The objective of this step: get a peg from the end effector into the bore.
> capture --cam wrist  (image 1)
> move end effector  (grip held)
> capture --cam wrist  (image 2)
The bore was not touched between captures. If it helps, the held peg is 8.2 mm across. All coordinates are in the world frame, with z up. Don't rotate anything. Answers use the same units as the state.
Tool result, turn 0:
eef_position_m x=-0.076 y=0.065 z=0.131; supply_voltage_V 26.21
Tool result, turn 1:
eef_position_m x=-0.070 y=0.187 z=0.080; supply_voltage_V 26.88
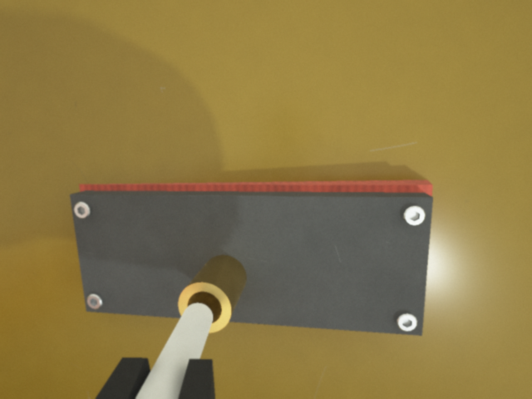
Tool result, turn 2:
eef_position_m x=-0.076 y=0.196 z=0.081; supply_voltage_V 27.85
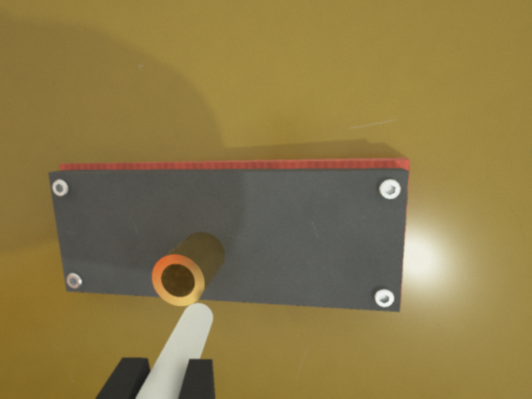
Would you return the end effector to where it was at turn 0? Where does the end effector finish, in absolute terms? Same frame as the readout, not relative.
x=-0.076 y=0.065 z=0.131
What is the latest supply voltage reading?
27.85 V
